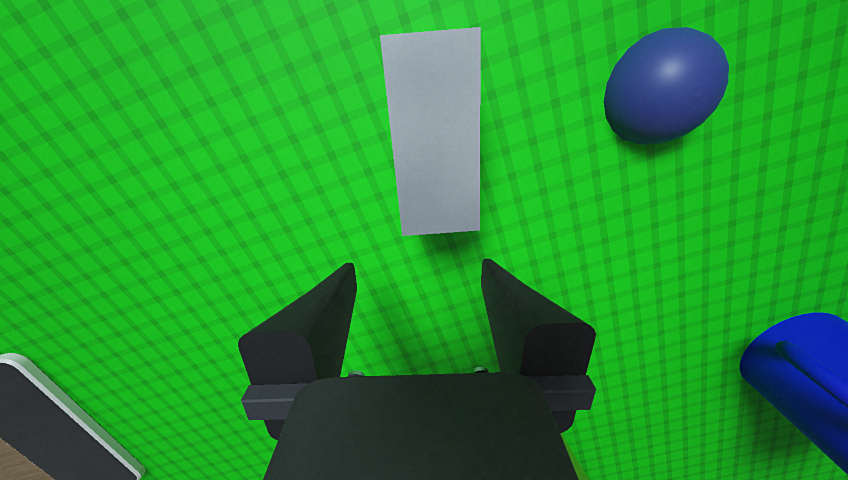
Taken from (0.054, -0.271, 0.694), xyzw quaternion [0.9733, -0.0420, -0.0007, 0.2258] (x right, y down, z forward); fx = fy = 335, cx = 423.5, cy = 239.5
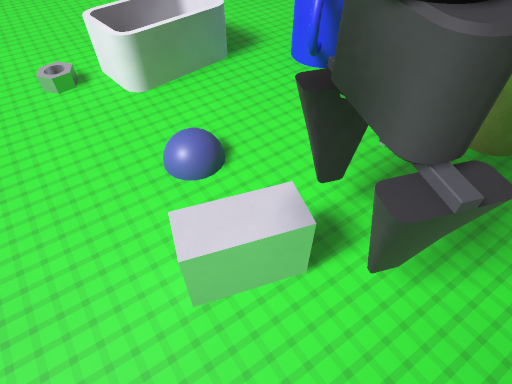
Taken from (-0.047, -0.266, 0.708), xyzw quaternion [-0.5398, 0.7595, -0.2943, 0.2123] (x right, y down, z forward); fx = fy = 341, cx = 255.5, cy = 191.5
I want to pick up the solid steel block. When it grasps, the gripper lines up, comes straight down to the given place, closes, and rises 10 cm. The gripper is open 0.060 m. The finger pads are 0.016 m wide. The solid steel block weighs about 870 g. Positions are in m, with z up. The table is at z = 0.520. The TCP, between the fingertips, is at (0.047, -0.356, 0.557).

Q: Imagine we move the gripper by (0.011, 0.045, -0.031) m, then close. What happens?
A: It's held firmly, and lifts cleanly.

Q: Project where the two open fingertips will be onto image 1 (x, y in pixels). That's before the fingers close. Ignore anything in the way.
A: (373, 165) and (492, 162)

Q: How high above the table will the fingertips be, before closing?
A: 0.006 m

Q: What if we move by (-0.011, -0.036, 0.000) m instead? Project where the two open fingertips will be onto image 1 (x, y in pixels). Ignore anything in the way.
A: (346, 335) and (460, 332)

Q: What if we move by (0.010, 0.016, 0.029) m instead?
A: (363, 280) and (521, 276)

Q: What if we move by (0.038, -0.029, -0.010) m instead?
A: (436, 305) and (547, 302)

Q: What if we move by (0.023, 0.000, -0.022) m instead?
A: (405, 250) and (517, 247)

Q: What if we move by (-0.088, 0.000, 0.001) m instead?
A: (174, 291) and (299, 288)

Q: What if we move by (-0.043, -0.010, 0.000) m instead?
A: (273, 300) and (394, 297)

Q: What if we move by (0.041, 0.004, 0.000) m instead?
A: (441, 261) and (568, 258)

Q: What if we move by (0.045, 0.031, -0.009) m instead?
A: (444, 200) and (575, 196)
